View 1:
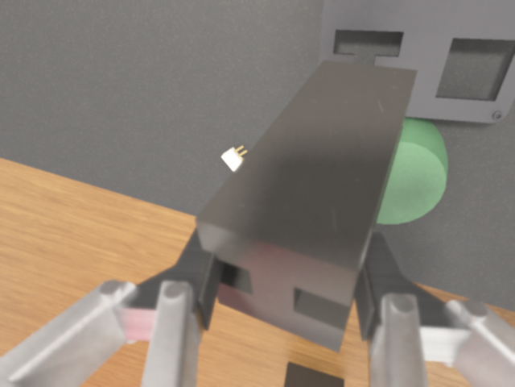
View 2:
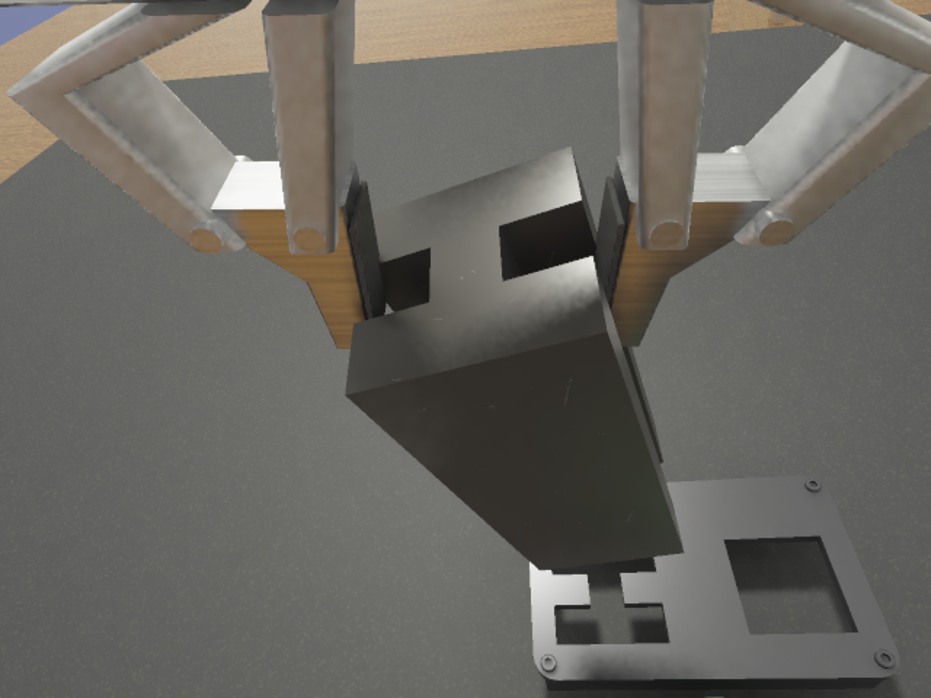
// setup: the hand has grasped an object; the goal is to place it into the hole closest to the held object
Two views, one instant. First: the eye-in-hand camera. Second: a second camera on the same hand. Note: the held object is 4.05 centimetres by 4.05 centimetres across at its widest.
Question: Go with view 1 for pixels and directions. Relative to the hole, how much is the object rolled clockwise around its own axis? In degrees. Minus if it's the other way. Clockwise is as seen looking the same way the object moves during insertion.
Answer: -1

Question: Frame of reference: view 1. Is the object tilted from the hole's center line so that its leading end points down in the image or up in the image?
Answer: Up

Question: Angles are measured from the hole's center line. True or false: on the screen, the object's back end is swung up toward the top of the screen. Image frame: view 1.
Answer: False

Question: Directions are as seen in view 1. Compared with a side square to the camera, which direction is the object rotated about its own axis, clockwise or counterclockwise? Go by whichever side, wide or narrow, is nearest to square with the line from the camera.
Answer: Counterclockwise

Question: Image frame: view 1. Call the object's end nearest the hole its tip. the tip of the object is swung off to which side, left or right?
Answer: right

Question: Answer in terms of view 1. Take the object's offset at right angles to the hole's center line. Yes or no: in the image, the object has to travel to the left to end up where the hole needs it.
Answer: No

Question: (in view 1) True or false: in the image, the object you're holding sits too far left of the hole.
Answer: True
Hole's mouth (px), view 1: [363, 65]
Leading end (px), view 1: [361, 107]
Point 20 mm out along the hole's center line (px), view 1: [364, 73]
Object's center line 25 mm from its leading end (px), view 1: [348, 134]
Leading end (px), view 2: [598, 493]
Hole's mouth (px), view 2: [605, 588]
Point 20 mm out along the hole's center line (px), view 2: [605, 567]
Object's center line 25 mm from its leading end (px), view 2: [579, 461]
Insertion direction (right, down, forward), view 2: [0.17, 0.67, 0.72]
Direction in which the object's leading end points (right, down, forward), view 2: [0.38, 0.53, 0.76]
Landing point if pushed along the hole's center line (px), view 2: [599, 590]
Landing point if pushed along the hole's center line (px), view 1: [359, 66]

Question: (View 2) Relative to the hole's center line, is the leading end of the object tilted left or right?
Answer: Right

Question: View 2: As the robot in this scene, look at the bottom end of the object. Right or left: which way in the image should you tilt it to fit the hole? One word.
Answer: left
